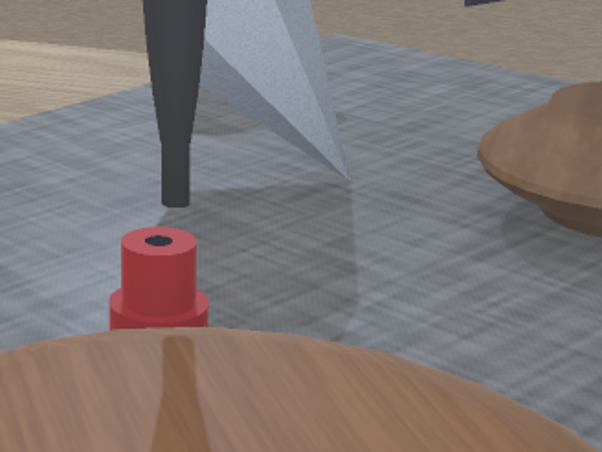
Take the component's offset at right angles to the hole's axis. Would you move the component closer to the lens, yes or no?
No
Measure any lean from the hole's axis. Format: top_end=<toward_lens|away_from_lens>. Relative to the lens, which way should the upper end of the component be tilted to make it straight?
top_end=toward_lens
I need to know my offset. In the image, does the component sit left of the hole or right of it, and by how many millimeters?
Right of it, 2.5 mm
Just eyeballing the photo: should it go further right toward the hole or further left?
It should go further left.
